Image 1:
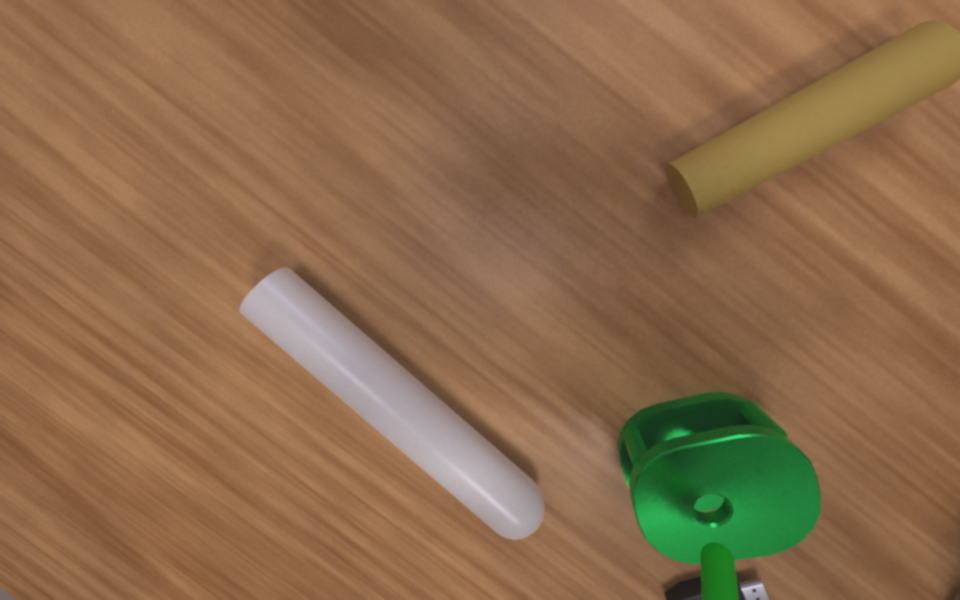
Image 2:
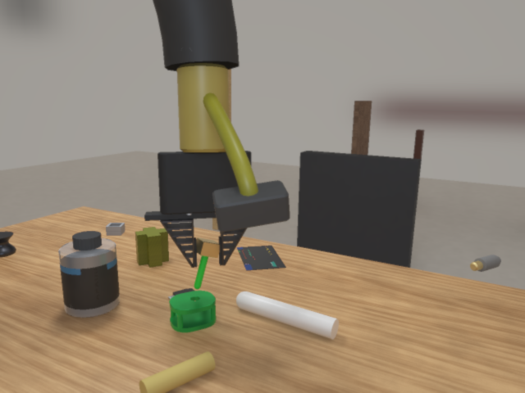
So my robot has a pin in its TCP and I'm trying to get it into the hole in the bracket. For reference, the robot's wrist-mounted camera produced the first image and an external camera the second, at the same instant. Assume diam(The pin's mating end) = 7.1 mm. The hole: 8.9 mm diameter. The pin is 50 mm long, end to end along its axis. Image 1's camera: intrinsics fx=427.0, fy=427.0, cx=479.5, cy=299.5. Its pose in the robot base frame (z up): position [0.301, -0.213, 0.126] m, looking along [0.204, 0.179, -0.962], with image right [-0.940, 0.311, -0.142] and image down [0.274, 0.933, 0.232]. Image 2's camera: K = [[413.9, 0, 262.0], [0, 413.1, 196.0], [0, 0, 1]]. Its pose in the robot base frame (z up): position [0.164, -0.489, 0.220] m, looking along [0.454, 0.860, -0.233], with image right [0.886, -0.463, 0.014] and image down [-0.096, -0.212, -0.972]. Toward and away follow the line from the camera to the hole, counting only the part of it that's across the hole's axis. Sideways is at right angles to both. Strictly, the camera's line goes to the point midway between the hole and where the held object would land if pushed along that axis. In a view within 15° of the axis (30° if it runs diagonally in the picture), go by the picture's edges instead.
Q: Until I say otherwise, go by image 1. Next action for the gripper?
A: Swing the pin's back end 19° to the right, pivoting on its tip. Shift the pin 3.3 mm to the right and 2.6 mm toward the viewer. Then slide it straight in.
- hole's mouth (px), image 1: (712, 510)
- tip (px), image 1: (716, 546)
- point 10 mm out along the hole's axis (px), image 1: (729, 540)
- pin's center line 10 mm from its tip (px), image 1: (719, 585)
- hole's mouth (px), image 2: (195, 298)
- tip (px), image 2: (196, 289)
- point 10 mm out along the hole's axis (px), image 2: (194, 289)
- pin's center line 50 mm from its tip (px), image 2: (209, 241)
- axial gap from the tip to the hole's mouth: 8.0 mm
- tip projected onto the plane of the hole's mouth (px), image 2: (196, 296)
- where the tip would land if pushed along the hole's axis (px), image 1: (704, 522)

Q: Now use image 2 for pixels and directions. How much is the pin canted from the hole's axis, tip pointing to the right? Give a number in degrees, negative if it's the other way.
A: -16
